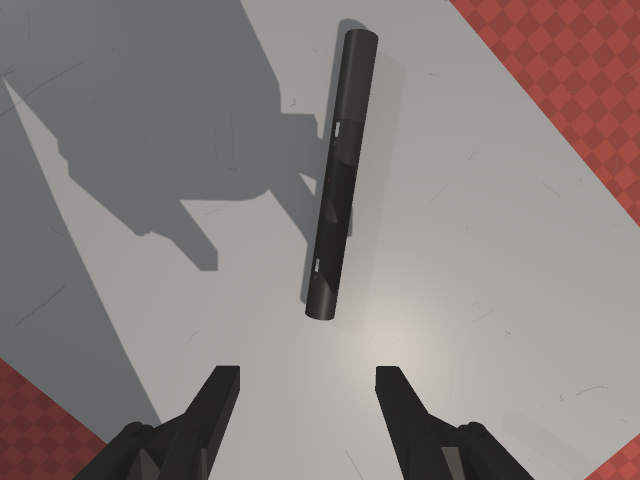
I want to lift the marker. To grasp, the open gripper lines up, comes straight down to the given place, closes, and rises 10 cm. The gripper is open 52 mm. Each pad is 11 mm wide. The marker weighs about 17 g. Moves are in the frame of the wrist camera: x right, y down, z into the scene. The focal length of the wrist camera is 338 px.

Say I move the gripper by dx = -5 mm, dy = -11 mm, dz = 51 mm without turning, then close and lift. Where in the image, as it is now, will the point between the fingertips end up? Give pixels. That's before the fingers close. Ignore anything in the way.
(302, 319)

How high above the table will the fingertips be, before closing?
9 mm

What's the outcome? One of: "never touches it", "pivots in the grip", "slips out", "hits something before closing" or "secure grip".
slips out
